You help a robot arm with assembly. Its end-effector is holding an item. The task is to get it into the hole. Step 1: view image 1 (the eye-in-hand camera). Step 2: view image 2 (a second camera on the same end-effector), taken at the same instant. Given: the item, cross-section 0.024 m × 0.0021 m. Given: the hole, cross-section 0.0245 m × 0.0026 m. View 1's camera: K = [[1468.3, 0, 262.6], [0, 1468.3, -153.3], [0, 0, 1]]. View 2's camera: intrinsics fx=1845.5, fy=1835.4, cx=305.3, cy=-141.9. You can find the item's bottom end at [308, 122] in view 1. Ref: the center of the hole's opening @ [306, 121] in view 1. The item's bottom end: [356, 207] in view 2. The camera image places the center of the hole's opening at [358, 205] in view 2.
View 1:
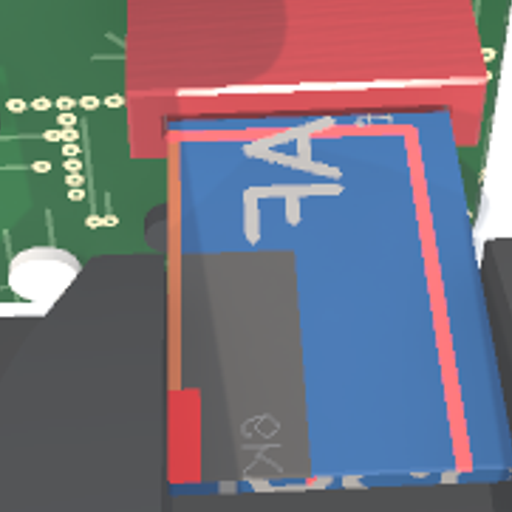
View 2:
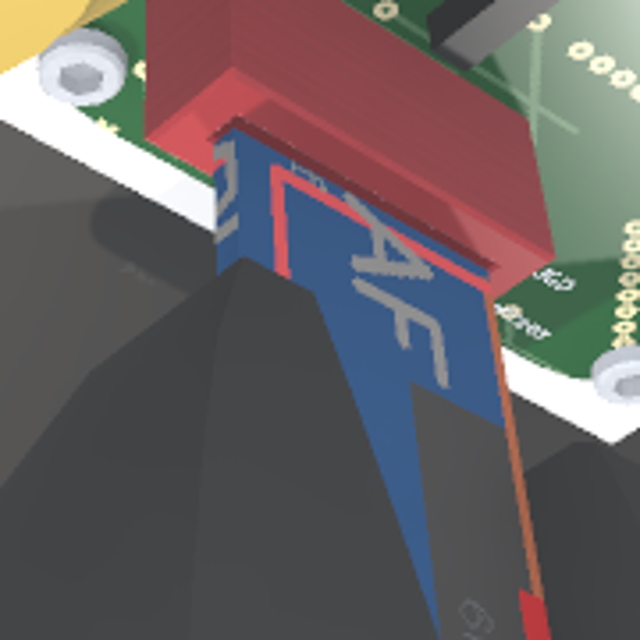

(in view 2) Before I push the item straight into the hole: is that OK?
Yes. It's lined up and straight, so slide it straight in.
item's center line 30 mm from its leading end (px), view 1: [339, 454]
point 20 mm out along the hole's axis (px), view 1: [327, 327]
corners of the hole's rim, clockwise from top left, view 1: [163, 117], [449, 106], [446, 126], [165, 137]
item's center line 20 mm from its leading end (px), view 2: [382, 465]
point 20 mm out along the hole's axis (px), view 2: [384, 461]
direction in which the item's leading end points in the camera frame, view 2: [-0.06, -0.63, 0.77]
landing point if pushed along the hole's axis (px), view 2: [355, 205]
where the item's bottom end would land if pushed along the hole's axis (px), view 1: [308, 120]
